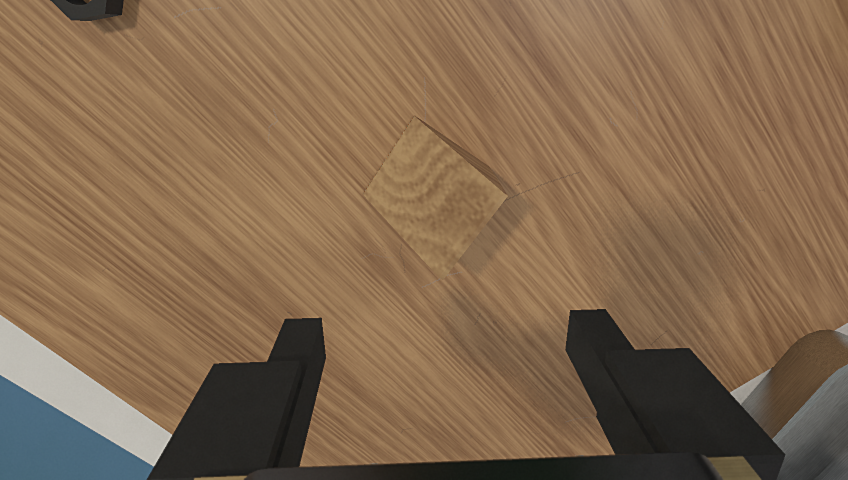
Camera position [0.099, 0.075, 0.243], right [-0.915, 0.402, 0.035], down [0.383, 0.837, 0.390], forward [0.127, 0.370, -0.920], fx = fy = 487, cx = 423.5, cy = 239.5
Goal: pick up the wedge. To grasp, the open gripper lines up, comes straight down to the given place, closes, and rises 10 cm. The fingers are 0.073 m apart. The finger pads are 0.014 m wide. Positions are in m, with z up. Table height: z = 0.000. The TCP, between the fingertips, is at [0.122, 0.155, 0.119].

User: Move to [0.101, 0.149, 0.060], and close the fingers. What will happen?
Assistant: The fingers miss it, and close on air.
